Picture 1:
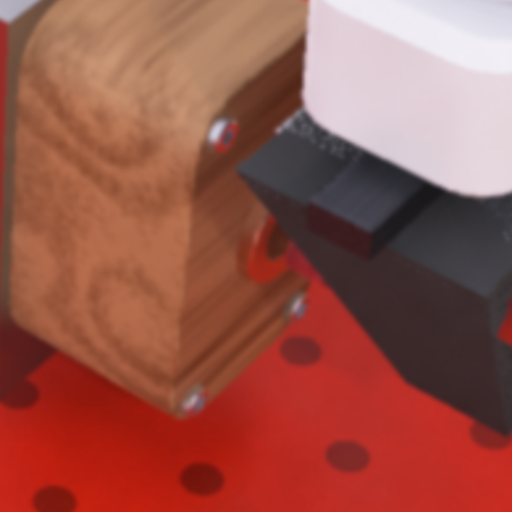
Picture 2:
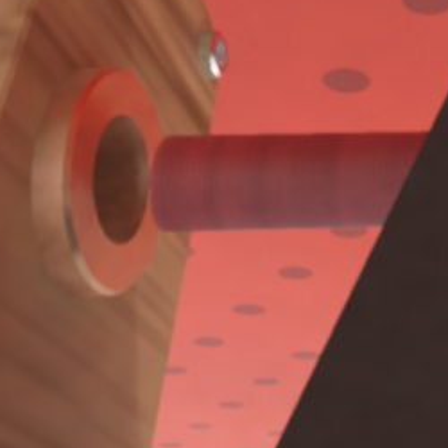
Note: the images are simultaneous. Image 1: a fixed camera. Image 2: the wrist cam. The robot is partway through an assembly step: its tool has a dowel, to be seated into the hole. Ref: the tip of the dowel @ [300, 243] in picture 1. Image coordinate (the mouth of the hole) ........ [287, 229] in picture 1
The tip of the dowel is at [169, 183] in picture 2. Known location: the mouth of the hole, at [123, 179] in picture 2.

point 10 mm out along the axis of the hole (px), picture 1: [341, 258]
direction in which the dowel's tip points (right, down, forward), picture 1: [-0.72, -0.43, 0.54]
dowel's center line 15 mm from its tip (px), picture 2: [345, 180]
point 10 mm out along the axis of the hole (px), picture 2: [243, 172]
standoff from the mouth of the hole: 3.4 mm
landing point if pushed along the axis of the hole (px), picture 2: [128, 185]
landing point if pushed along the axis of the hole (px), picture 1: [282, 233]

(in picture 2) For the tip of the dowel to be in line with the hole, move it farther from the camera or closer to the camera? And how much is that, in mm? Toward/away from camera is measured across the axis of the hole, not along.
closer, 1.1 mm

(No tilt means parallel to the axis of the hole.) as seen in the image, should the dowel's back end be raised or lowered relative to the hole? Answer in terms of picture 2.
it should be raised.

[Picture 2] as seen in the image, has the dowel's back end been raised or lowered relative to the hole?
it's been lowered.

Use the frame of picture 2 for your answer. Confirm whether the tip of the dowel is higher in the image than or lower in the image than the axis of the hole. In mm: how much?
lower, 0.6 mm

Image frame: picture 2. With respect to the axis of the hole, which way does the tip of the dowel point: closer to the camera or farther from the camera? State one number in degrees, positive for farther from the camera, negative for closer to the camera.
0

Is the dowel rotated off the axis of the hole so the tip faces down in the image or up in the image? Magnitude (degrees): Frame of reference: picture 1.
down, 1 degree
